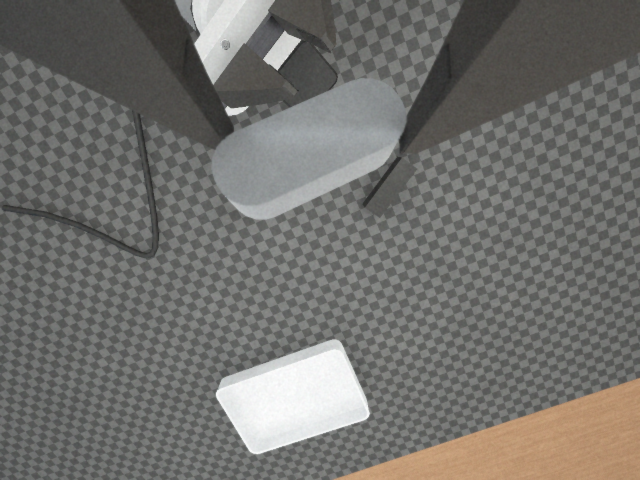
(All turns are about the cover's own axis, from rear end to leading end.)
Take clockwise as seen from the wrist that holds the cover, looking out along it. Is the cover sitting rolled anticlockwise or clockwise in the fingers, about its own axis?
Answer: anticlockwise
